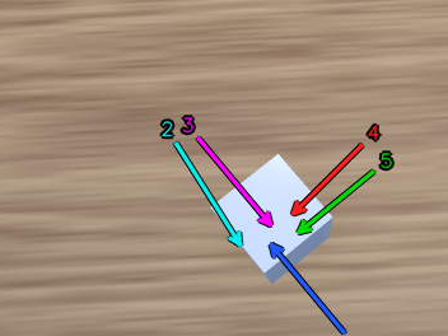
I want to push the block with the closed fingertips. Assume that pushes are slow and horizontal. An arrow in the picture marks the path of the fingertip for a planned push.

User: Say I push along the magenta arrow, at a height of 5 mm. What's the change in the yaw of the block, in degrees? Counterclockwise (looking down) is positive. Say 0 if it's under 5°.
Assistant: 0
